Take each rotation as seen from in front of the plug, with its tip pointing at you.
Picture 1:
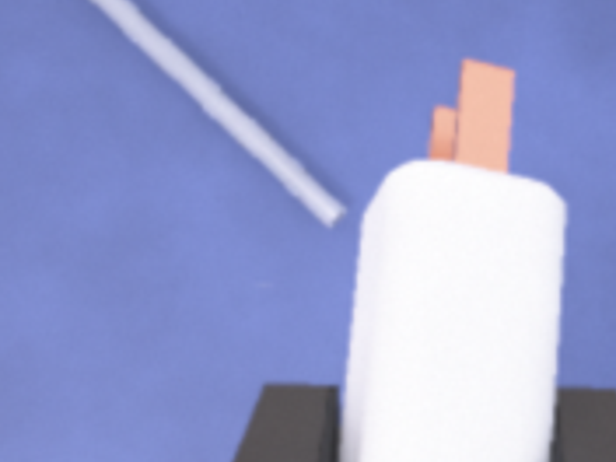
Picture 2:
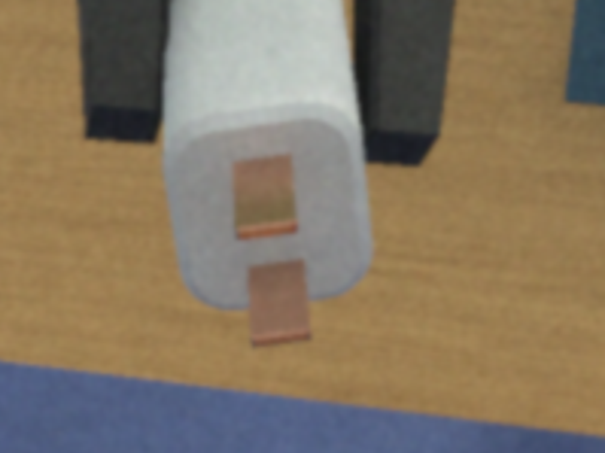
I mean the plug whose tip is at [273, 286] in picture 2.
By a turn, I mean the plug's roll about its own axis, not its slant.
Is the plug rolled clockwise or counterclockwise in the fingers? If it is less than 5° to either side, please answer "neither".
counterclockwise
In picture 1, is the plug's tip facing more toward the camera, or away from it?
away
